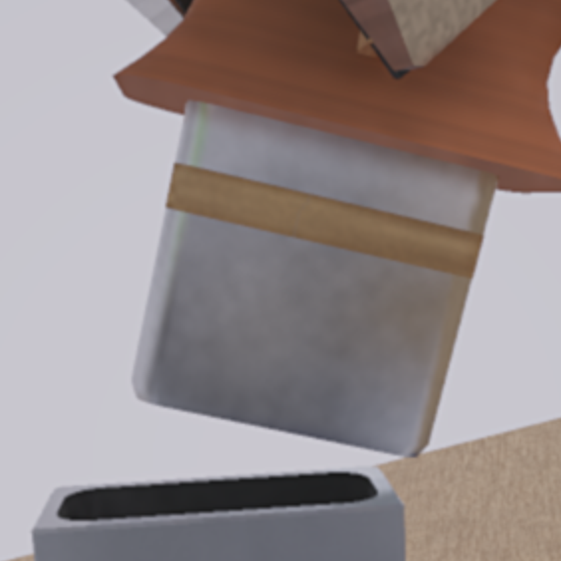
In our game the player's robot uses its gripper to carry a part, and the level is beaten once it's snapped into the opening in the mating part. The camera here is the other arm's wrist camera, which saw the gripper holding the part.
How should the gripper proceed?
Tilt the part's back end 16° left, pivoting on its tip. Move the part 6.5 mm left. Then slide it straight in.
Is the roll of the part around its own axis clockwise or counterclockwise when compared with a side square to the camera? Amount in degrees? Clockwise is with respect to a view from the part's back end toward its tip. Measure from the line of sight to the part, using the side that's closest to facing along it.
counterclockwise, 7°
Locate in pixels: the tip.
[276, 420]
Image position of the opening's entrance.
[218, 494]
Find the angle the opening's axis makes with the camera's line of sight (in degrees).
75°
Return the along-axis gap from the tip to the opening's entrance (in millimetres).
7.5 mm
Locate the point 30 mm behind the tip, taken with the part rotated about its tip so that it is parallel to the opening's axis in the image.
[260, 116]
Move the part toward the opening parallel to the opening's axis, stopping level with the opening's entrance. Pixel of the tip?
[280, 491]
